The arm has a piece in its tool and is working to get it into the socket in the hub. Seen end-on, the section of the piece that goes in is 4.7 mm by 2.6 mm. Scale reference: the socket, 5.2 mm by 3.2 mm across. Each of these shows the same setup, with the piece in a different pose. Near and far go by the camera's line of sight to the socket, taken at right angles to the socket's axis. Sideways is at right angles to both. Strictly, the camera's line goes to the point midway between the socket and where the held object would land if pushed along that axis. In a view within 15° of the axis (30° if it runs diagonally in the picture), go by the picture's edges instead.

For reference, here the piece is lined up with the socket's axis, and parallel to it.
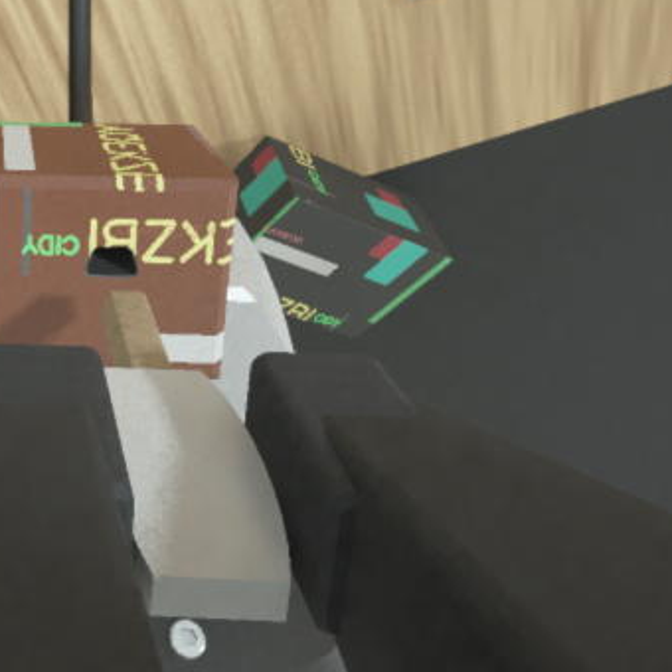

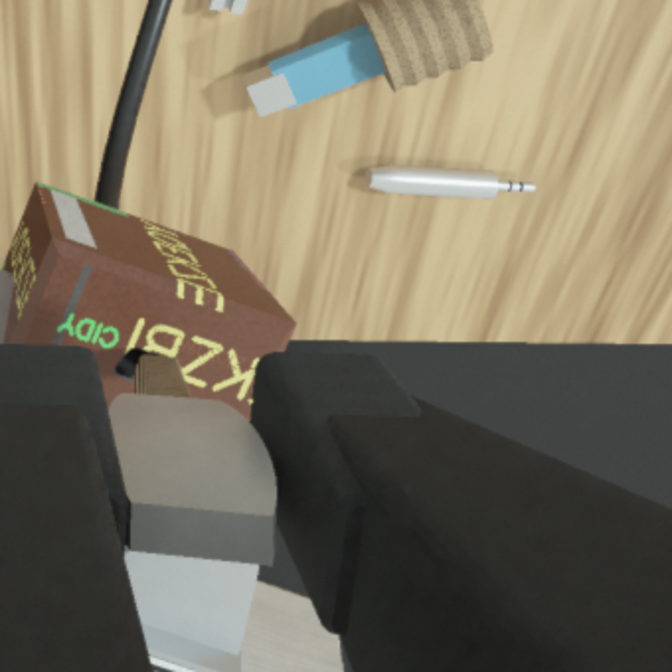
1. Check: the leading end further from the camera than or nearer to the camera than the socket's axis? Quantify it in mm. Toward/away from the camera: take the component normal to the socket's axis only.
nearer, 1.2 mm
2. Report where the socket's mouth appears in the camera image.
[144, 367]
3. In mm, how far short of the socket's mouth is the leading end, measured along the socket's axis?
3.4 mm

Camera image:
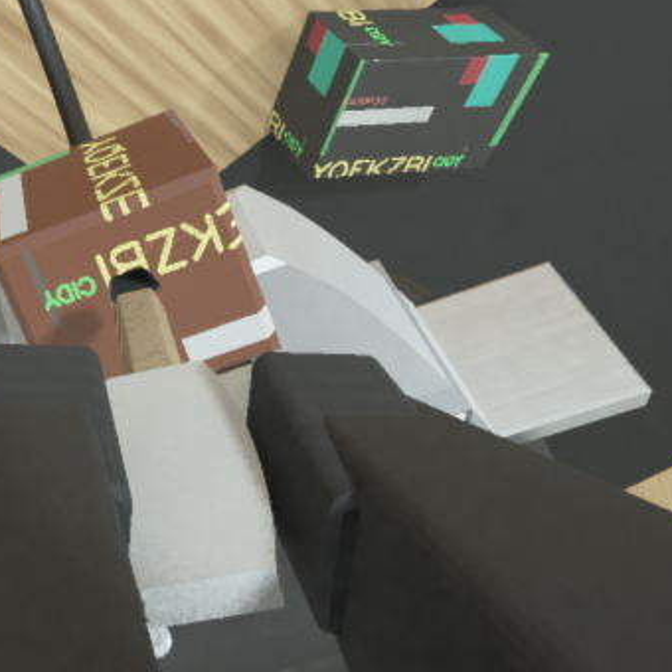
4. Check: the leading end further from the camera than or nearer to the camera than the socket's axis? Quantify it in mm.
nearer, 3.8 mm
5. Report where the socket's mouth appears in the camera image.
[131, 285]
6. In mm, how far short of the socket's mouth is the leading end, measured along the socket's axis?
10.6 mm

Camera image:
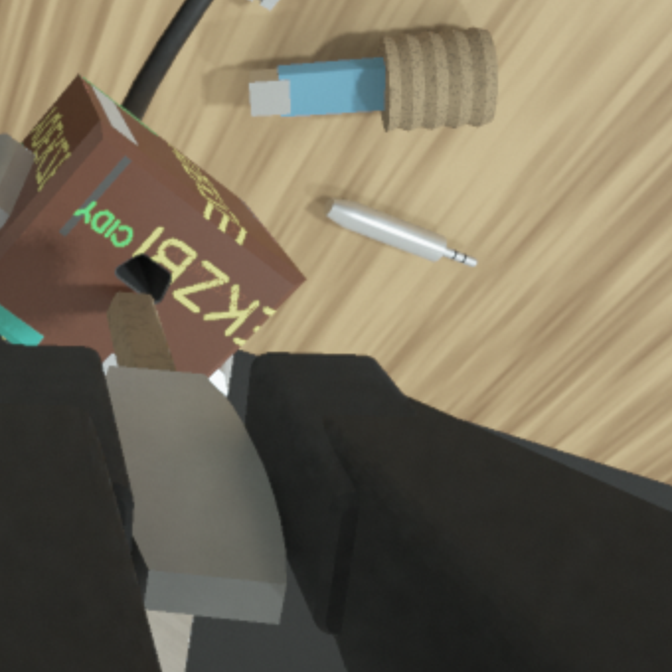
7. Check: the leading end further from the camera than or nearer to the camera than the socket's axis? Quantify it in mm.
further, 1.4 mm
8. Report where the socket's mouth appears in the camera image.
[146, 276]
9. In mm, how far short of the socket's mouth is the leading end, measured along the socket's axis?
1.8 mm

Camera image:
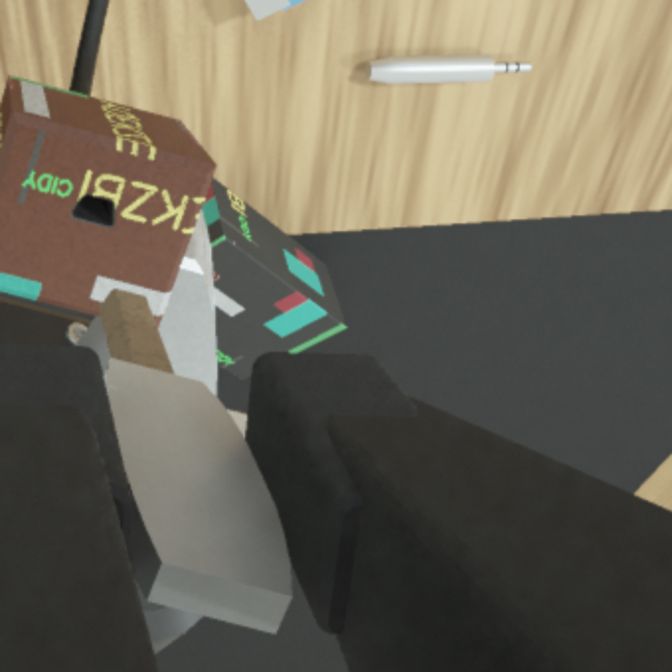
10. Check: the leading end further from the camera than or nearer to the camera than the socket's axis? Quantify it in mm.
0.0 mm
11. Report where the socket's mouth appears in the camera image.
[95, 210]
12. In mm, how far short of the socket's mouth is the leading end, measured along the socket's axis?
25.3 mm

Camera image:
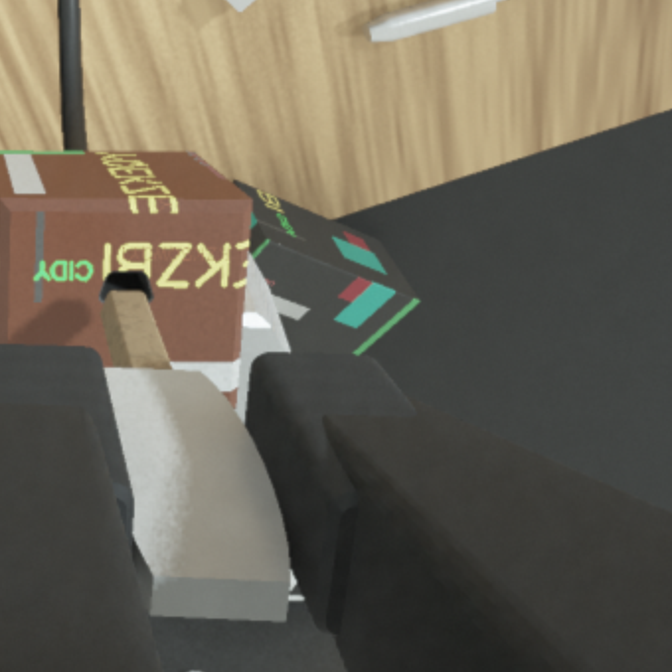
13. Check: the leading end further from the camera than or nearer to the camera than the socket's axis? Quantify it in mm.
nearer, 1.7 mm
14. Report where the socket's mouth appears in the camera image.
[126, 287]
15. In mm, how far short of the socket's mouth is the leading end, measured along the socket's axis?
6.8 mm

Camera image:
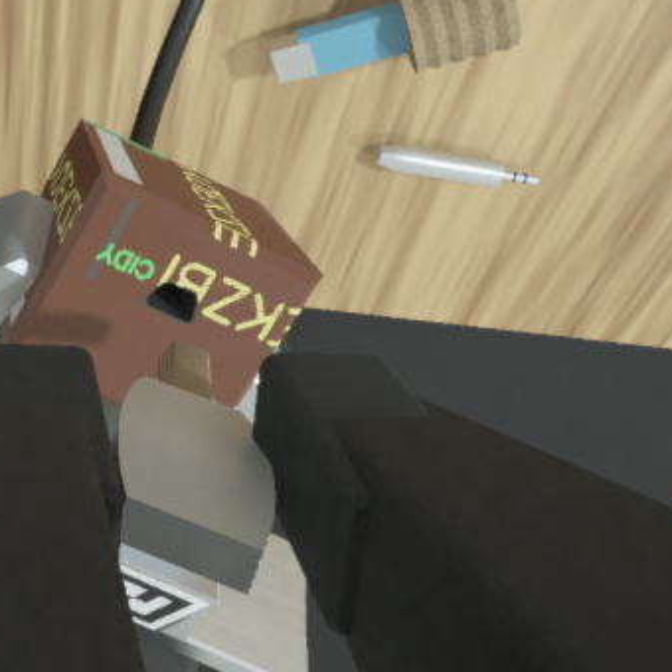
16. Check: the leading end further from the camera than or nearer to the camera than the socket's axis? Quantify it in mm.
further, 0.8 mm
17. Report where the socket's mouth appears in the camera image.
[174, 301]
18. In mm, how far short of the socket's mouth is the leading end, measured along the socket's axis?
9.5 mm

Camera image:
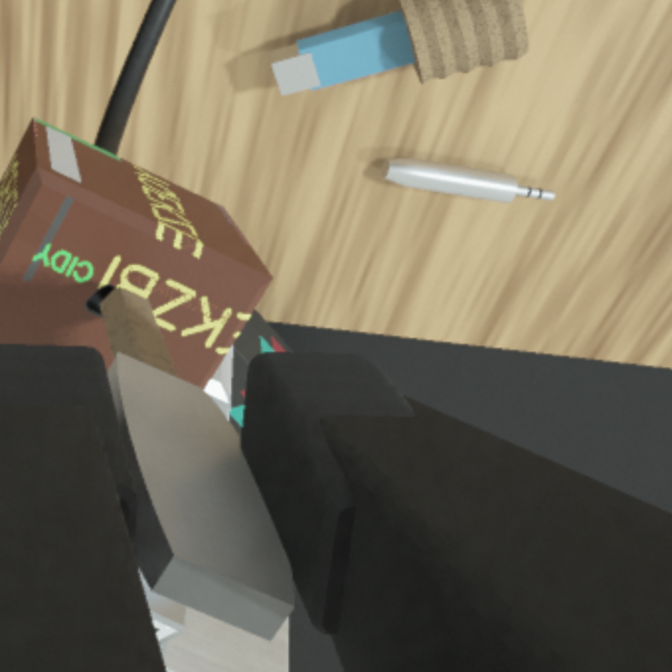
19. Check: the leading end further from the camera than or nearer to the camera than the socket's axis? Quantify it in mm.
nearer, 1.5 mm
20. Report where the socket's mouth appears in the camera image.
[115, 305]
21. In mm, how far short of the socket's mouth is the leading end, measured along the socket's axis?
3.2 mm
